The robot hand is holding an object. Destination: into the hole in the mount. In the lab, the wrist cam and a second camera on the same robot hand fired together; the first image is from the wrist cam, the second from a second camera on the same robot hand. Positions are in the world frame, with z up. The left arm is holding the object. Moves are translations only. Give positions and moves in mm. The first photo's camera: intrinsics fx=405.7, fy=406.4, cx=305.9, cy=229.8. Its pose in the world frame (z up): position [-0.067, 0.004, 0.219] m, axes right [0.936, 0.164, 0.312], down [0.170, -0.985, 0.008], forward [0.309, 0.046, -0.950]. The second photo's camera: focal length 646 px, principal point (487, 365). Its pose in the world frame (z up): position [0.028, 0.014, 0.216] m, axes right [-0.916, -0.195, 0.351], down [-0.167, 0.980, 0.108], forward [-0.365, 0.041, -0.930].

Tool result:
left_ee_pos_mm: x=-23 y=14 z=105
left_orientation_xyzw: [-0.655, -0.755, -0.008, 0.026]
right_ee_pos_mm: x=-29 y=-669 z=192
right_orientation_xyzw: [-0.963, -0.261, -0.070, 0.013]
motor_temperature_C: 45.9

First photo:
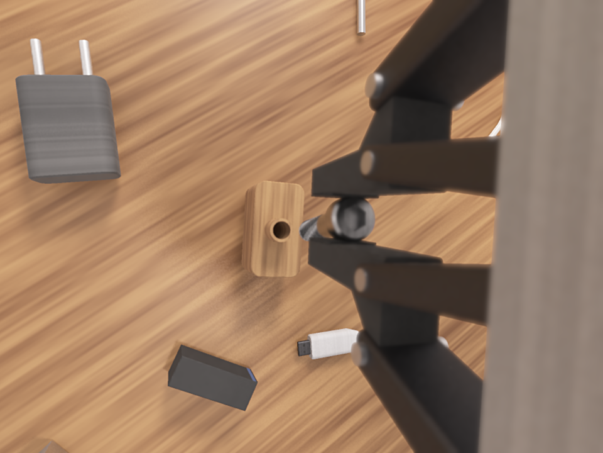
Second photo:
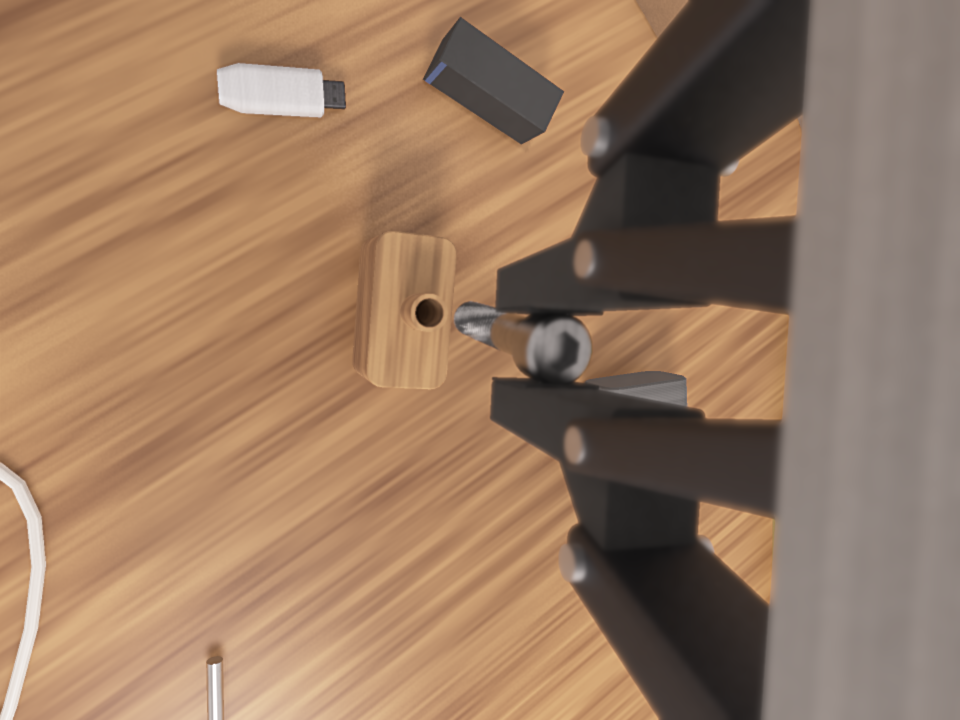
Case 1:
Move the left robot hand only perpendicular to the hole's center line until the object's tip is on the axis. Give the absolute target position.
x=-24 y=14 z=105

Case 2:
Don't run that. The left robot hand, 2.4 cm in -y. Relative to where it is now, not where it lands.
x=0 y=-24 z=0
